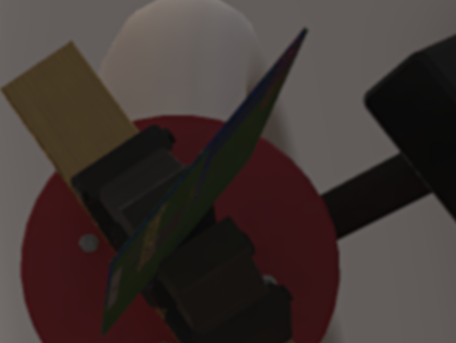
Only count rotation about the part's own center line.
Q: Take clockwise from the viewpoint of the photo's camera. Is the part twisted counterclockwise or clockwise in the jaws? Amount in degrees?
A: counterclockwise, 17 deg
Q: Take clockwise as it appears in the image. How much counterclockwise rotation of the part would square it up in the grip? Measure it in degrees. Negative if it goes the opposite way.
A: -17
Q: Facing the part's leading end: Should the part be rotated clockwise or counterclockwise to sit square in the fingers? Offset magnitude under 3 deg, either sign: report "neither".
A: clockwise
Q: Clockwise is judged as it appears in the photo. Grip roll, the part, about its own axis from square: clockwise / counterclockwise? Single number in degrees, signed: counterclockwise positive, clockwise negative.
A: 17
